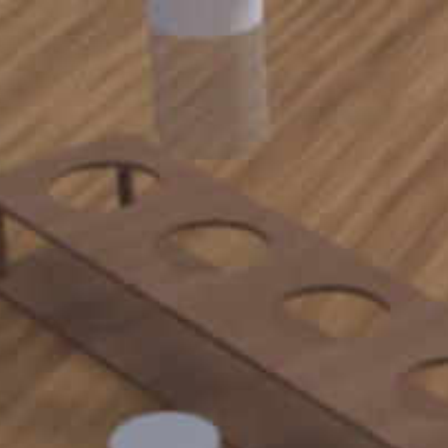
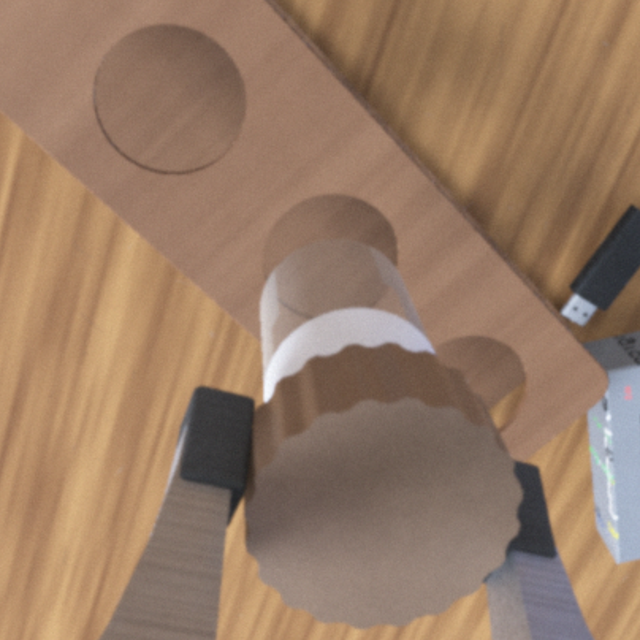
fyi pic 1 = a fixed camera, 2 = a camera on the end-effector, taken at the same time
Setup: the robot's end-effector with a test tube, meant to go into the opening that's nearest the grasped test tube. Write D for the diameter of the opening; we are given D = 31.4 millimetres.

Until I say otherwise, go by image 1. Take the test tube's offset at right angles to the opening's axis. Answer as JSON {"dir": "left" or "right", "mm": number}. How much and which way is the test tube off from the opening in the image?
{"dir": "right", "mm": 2.3}
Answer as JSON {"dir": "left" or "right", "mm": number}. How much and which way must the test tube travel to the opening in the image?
{"dir": "left", "mm": 2.3}
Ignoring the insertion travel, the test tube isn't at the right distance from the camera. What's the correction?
Move it farther from the camera.
